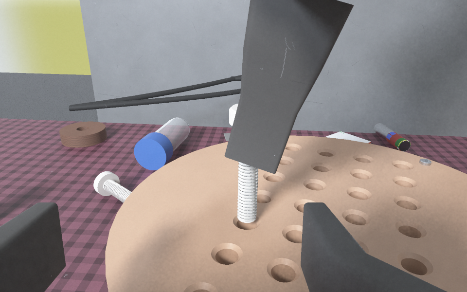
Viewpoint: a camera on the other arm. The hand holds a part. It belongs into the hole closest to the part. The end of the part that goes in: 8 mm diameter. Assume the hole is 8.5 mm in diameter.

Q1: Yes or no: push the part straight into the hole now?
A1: Yes. It's lined up and straight, so slide it straight in.

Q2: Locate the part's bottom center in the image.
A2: (246, 217)

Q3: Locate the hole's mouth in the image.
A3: (246, 221)

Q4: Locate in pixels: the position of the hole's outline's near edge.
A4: (246, 227)

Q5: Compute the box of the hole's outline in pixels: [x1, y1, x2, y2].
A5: [236, 215, 256, 227]

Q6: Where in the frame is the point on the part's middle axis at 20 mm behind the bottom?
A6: (248, 175)

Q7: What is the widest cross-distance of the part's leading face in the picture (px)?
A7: 18 px

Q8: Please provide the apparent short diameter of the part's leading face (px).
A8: 11 px

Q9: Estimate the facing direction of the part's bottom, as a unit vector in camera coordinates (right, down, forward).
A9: [-0.01, 0.92, 0.40]

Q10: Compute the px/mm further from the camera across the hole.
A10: 1.4

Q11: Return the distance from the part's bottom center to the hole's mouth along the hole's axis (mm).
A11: 1.7 mm

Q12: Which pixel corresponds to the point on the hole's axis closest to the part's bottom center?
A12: (246, 217)

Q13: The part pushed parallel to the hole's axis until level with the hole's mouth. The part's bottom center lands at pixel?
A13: (246, 221)
